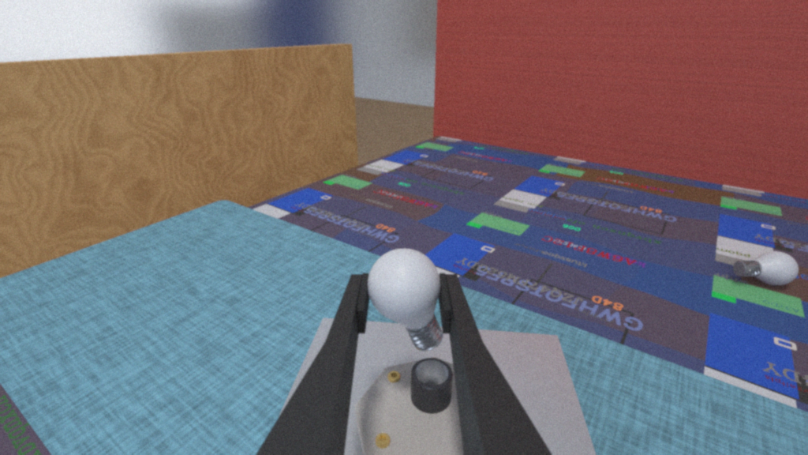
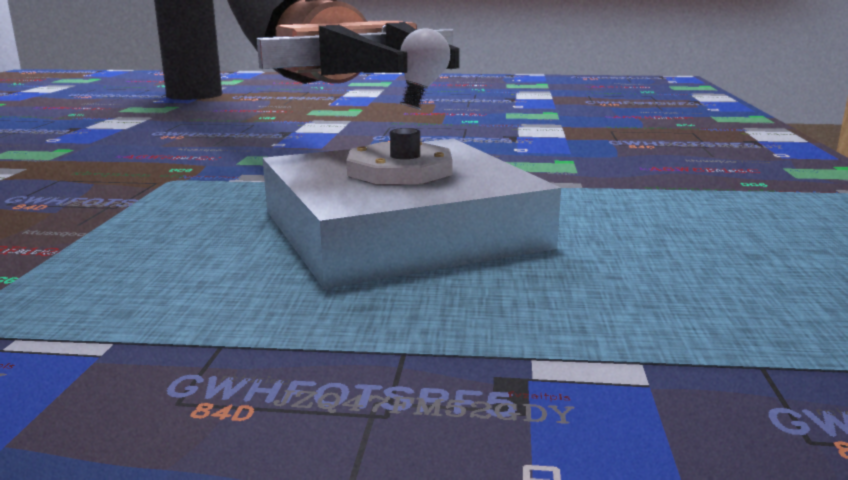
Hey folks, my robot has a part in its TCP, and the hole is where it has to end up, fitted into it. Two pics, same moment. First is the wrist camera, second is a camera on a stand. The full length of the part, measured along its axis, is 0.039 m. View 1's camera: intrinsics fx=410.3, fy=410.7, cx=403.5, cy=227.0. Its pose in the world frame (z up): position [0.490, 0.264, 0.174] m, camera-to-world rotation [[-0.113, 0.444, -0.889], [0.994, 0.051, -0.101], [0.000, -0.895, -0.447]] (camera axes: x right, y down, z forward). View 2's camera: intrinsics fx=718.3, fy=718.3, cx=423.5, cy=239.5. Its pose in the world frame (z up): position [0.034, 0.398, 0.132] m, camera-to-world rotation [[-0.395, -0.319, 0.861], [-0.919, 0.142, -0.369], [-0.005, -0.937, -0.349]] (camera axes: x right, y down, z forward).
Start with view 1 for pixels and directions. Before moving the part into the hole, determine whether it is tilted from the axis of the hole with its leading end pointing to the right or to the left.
right

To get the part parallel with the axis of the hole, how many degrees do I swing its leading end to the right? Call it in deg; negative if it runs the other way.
-20

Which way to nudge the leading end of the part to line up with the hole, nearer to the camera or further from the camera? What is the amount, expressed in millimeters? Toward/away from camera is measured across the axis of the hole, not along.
3.3 mm nearer

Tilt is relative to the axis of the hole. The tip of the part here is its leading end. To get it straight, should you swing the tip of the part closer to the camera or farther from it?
closer

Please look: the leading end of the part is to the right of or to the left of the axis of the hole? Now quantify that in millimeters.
1.7 mm left

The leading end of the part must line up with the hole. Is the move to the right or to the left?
right
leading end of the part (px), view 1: (428, 339)
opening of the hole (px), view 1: (431, 372)
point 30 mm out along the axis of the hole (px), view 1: (434, 308)
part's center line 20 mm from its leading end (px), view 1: (410, 299)
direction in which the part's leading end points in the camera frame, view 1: [0.34, 0.83, 0.44]
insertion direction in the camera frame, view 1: [0.00, 0.89, 0.45]
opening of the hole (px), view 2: (405, 131)
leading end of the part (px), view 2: (410, 106)
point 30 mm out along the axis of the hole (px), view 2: (404, 71)
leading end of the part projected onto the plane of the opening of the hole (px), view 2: (410, 131)
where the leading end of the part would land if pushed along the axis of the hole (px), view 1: (427, 365)

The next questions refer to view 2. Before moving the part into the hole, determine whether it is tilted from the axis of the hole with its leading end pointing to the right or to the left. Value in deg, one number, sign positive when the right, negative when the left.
-17

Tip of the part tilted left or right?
Left

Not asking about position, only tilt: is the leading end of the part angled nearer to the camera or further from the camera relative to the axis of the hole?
nearer

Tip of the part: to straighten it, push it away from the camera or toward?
Away
